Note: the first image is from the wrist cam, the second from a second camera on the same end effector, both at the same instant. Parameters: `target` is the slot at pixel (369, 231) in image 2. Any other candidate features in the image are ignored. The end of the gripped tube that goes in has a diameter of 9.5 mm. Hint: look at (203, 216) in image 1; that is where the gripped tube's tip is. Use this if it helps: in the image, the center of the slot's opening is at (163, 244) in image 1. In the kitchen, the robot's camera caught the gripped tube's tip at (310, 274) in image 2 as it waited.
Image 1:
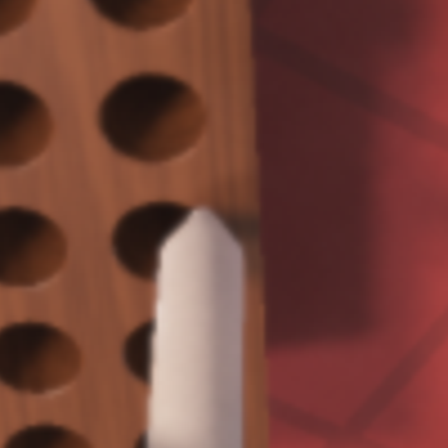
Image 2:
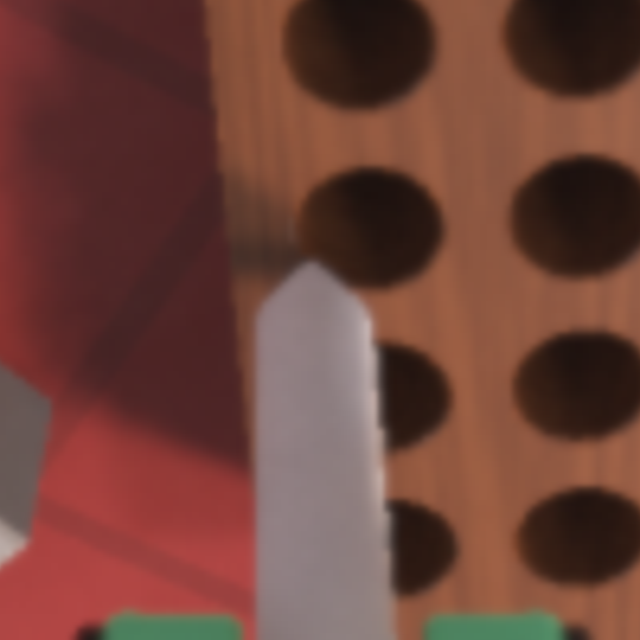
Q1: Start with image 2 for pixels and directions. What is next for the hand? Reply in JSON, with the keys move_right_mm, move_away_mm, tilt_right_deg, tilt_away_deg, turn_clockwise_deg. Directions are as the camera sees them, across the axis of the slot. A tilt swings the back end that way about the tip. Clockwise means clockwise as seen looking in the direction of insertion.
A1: {"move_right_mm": 5.0, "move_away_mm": -4.3, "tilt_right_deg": -2, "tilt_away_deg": 1, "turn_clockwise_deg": 0}
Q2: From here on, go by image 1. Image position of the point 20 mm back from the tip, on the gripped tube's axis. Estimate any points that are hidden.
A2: (199, 322)
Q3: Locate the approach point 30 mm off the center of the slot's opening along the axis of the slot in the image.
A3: (159, 407)
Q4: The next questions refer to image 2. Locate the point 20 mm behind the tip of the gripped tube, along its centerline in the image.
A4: (316, 412)
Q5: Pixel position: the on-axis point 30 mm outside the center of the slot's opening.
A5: (374, 451)
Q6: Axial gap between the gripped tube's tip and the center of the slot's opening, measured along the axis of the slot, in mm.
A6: 0.2 mm
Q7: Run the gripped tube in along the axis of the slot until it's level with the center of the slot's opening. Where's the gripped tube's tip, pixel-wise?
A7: (310, 273)
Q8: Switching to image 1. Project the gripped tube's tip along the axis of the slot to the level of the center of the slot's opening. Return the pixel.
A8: (203, 215)
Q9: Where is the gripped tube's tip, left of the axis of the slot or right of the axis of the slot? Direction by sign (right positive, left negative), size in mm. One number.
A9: 4.9
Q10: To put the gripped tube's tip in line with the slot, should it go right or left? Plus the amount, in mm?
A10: 4.9 mm left
